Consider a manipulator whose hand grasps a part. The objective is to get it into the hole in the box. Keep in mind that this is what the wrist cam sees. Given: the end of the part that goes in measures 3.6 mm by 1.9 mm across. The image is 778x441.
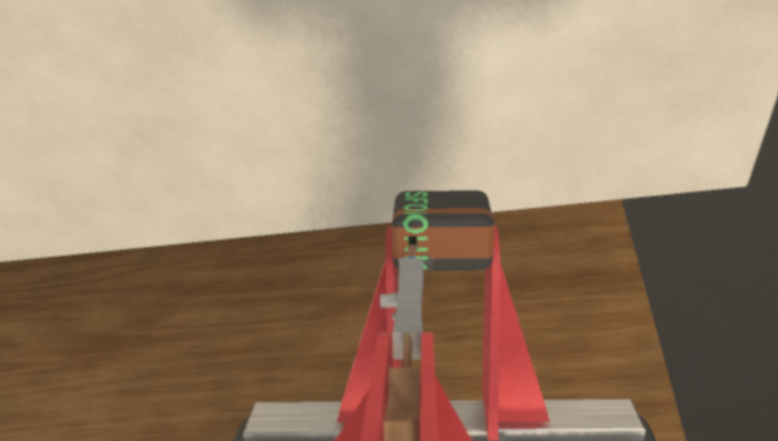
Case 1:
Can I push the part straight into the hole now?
Yes. It's lined up and straight, so slide it straight in.
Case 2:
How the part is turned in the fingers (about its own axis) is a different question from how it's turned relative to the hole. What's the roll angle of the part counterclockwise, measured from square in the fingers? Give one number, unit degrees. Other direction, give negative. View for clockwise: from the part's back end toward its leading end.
0
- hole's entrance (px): [412, 243]
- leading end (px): [412, 251]
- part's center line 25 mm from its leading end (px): [409, 301]
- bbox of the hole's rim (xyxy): [407, 236, 417, 250]
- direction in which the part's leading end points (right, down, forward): [0.01, -0.43, 0.90]
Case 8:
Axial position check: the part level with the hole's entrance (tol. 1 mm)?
no
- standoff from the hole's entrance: 5.0 mm
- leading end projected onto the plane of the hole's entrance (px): [412, 243]
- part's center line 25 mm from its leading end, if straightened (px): [409, 301]
